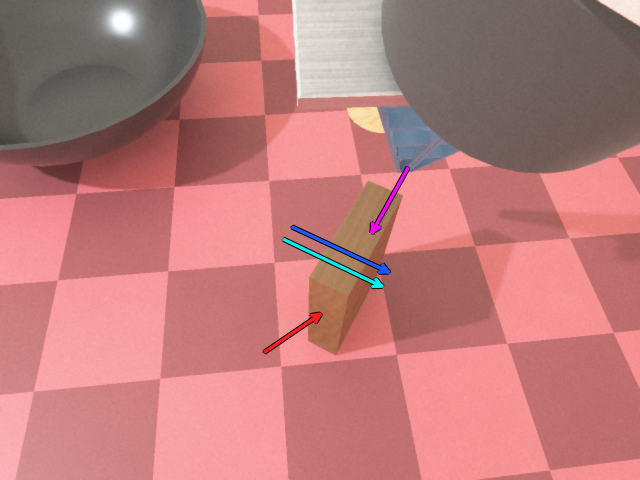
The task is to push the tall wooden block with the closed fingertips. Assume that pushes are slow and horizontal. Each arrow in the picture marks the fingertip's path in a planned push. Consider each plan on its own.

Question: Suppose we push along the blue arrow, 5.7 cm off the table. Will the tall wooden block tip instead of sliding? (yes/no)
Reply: yes

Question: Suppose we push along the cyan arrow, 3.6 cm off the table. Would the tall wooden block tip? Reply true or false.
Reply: true

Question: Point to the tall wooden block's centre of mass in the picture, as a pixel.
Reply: [350, 275]
